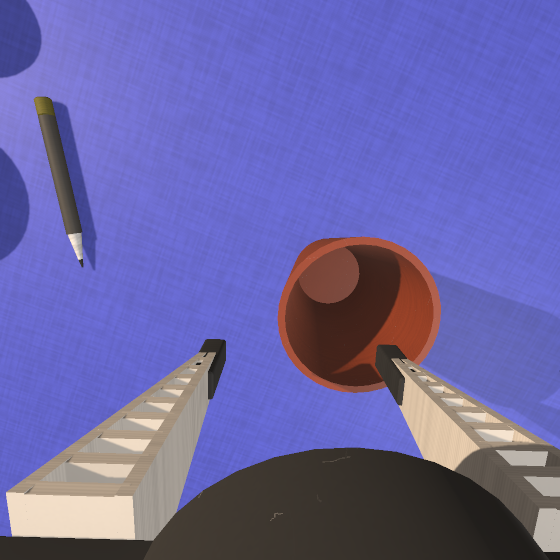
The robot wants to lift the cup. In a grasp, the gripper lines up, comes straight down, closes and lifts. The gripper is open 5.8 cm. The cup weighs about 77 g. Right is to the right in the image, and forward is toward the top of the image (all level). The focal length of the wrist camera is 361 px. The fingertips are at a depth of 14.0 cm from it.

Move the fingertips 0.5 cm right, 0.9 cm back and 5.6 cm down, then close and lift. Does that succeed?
Yes.

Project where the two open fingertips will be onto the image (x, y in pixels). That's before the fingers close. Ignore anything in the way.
(250, 324) and (357, 327)

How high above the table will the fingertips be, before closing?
8.8 cm
